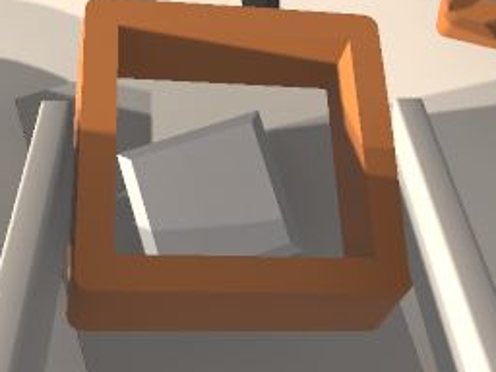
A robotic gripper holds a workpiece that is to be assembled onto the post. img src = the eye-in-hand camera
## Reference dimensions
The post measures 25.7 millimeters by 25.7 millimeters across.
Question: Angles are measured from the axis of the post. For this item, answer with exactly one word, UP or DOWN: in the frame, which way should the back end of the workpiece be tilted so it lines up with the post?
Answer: DOWN
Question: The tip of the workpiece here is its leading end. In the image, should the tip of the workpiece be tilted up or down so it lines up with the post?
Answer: up
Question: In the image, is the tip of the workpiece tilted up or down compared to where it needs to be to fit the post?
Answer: down
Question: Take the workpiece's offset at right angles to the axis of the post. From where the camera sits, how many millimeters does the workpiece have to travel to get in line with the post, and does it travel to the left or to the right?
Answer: 1.9 mm, to the left
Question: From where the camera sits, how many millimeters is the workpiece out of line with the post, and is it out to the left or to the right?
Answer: 1.9 mm, to the right
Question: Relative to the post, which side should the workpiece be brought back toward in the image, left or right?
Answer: Left
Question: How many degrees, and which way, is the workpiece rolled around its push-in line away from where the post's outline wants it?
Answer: 17° clockwise.
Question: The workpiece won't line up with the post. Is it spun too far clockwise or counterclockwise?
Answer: It's spun 17° too far clockwise.
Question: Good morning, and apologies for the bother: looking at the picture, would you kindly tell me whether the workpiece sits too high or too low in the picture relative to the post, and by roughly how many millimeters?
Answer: Too high, by 0.8 mm
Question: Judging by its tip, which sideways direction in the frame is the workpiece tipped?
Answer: Left
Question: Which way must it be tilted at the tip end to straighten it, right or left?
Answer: right
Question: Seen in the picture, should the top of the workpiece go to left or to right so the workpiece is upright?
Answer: left
